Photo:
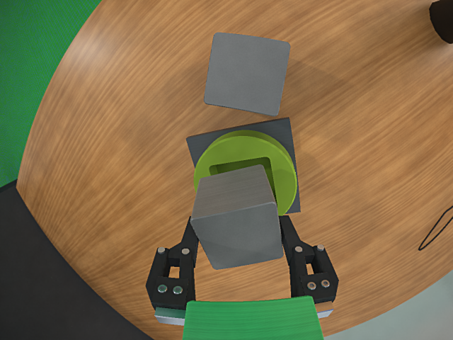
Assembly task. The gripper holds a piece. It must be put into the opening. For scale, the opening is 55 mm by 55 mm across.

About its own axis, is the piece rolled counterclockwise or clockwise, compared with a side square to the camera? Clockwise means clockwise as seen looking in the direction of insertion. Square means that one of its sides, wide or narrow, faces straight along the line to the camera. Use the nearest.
Counterclockwise

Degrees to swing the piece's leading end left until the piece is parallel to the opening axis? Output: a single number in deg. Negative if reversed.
-10

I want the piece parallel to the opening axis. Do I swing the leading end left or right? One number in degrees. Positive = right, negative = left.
10

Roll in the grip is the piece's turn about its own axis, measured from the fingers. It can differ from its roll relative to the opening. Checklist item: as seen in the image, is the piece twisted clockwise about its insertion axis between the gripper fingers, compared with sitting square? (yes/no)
No

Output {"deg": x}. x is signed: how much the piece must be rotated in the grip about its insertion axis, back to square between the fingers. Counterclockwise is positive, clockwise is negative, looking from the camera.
{"deg": -15}

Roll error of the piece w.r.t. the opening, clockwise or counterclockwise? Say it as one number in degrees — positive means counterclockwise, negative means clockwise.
1
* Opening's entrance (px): (244, 188)
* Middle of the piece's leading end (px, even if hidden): (237, 197)
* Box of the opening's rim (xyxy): [207, 156, 278, 215]
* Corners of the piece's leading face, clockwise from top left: (199, 178), (262, 164), (271, 214), (216, 225)
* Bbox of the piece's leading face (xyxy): [199, 164, 271, 225]
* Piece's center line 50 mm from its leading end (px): (240, 239)
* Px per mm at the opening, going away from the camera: 1.0
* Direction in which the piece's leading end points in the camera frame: [0.00, -0.45, 0.89]
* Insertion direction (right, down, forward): [0.18, -0.41, 0.89]
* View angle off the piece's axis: 34 degrees
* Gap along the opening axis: 13 mm
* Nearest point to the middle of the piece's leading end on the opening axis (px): (242, 196)
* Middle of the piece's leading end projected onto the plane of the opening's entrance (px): (239, 190)
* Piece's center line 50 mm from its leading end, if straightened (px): (227, 236)
